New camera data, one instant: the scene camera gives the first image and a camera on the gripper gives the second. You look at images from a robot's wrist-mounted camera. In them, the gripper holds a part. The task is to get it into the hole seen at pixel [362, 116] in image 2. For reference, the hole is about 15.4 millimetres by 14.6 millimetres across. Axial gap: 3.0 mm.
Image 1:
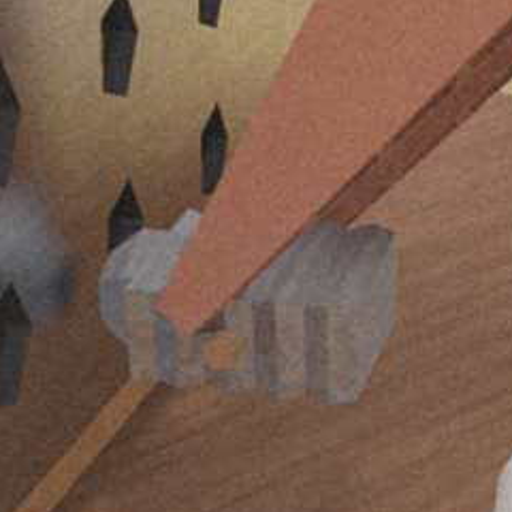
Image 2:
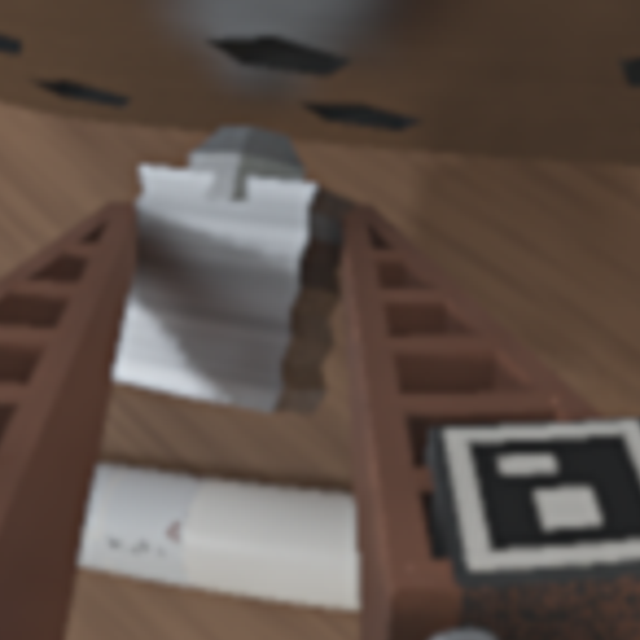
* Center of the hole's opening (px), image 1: [124, 237]
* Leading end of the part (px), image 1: [109, 287]
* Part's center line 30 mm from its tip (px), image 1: [343, 310]
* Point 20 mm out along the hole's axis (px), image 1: [270, 250]
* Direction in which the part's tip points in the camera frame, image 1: [-0.93, -0.07, 0.35]
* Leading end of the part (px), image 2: [257, 133]
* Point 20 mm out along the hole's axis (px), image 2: [337, 277]
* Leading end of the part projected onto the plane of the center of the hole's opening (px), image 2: [260, 111]
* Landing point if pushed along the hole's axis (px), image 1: [87, 285]

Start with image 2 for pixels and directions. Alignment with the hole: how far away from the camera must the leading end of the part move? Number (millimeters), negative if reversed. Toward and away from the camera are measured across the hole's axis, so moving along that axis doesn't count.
-7.2

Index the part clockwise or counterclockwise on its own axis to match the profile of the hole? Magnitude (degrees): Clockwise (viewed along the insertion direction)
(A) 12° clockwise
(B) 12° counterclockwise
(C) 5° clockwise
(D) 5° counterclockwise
C

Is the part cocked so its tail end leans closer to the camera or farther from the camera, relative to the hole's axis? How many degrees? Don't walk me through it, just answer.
0°

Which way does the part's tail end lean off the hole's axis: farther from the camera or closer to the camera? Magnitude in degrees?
0°

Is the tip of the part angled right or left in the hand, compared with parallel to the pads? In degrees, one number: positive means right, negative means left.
9
